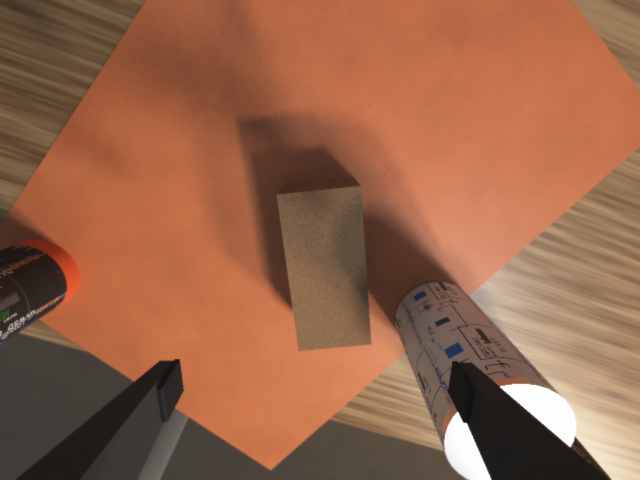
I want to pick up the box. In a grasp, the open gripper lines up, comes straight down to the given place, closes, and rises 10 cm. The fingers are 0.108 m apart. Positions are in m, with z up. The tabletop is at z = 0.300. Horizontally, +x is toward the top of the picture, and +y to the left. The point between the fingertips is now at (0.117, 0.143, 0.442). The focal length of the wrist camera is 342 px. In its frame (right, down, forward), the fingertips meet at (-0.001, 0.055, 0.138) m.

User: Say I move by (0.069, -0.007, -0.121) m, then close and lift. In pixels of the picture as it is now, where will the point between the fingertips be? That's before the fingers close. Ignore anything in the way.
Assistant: (327, 170)

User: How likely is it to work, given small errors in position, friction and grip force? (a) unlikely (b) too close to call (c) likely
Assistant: a

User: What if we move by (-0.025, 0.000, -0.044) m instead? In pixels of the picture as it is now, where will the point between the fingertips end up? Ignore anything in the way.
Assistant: (317, 359)

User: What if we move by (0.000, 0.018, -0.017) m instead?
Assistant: (276, 349)

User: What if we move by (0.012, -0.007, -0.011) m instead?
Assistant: (333, 333)

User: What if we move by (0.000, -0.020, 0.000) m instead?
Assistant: (365, 375)

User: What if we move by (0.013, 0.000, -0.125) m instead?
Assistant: (317, 246)

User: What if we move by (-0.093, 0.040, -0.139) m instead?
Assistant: (272, 356)

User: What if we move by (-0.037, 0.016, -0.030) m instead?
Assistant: (285, 395)
